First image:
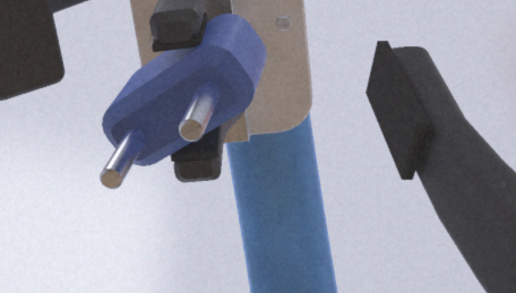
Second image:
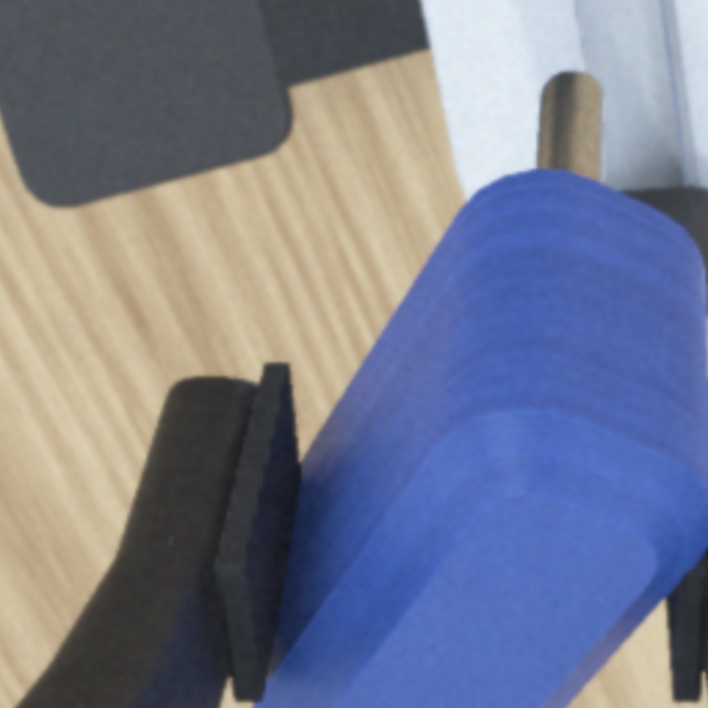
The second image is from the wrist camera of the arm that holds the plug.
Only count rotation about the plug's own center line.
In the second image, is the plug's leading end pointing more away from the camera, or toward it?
Away
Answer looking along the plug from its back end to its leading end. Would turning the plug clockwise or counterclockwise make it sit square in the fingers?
Counterclockwise
